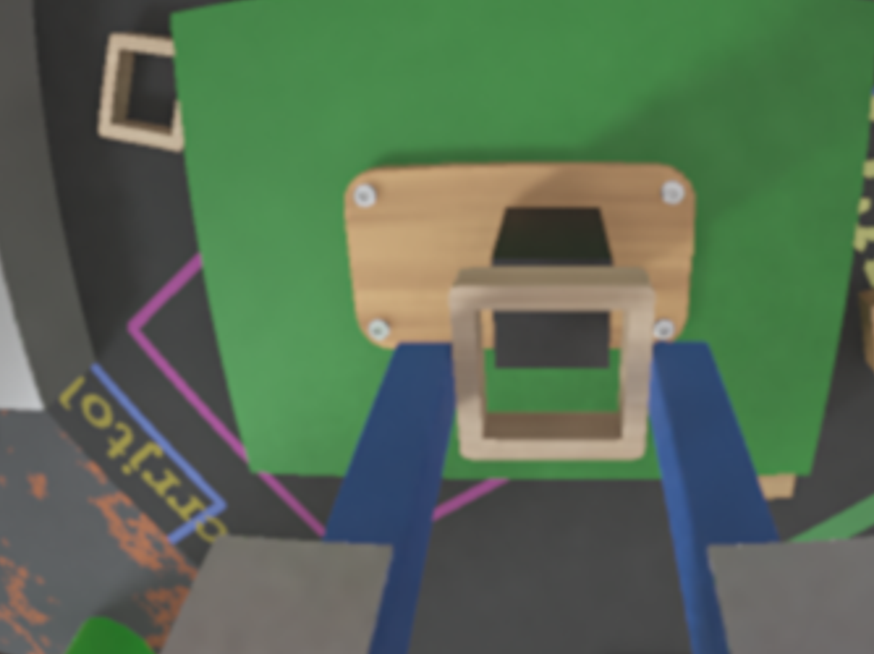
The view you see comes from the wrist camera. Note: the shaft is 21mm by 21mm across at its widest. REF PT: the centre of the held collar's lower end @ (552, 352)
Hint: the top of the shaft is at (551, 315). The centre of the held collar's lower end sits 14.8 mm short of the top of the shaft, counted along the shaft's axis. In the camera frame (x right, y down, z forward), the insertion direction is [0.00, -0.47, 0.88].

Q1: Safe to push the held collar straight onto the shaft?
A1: Yes. It's lined up and straight, so slide it straight on.

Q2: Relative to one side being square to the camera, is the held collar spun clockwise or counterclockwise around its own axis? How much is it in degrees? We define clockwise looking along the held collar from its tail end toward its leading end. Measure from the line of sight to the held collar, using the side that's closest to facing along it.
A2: 1° counterclockwise
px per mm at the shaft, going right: 5.7
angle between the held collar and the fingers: 3°
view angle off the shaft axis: 23°
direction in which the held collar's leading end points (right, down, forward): [0.00, -0.47, 0.88]
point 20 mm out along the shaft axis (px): (550, 367)
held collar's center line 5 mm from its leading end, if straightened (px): (552, 367)
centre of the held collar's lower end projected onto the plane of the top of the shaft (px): (552, 315)
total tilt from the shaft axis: 0°
